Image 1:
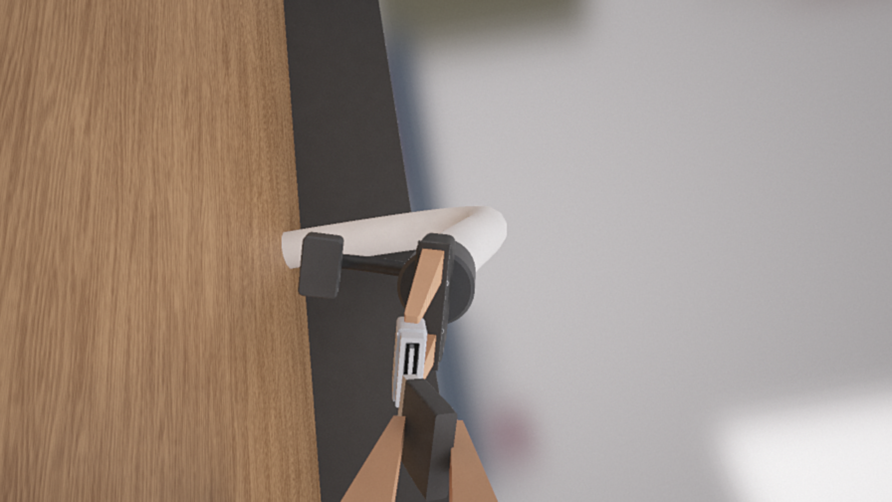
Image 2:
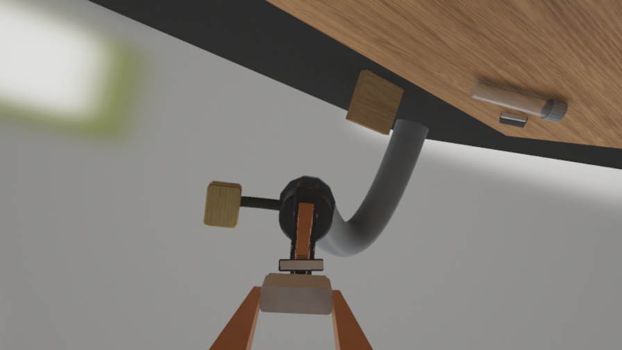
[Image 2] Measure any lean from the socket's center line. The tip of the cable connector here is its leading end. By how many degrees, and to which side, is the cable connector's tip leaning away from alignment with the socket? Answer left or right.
4 degrees, right
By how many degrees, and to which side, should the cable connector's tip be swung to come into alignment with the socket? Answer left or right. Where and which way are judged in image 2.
4 degrees, left
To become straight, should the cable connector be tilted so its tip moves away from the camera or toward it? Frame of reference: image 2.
It should be tilted so its tip moves away from the camera.
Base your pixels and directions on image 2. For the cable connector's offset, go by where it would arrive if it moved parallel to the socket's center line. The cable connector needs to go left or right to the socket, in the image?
Left
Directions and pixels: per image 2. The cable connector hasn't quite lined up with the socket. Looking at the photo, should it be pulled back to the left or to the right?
It should be pulled back to the left.
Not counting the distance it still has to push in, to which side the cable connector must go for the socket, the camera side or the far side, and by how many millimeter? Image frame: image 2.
To the far side, 3 mm.
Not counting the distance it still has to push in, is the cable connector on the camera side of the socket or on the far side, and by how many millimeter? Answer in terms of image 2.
On the camera side, 3 mm.
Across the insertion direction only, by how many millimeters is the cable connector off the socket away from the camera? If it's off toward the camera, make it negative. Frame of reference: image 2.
-3 mm
